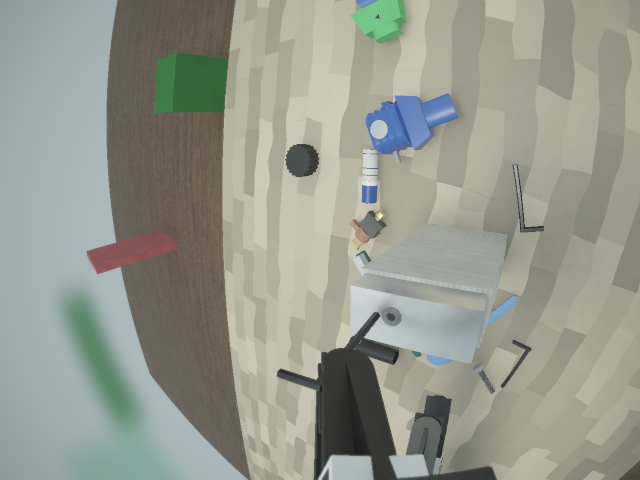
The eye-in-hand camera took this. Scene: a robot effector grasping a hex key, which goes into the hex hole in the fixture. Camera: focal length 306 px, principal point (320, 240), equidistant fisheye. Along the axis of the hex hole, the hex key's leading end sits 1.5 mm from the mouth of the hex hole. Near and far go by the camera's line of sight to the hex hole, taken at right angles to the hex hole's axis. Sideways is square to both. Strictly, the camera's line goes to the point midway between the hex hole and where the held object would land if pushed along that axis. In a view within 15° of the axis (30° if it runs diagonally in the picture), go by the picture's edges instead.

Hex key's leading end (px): (376, 315)
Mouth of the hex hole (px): (390, 317)
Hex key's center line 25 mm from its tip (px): (353, 344)
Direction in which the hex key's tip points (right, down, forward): [0.54, -0.32, 0.78]
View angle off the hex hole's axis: 35°
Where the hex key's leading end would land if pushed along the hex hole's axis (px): (377, 313)
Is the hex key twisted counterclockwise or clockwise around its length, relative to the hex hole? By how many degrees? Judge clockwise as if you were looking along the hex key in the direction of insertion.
Unclear from this view: probably between 16° clockwise and 17° counterclockwise. A closer look or another angle would help.
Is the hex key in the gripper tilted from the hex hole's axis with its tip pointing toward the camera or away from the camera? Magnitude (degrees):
3° toward
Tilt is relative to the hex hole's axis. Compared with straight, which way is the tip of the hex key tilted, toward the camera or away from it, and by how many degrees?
Toward the camera, 3°
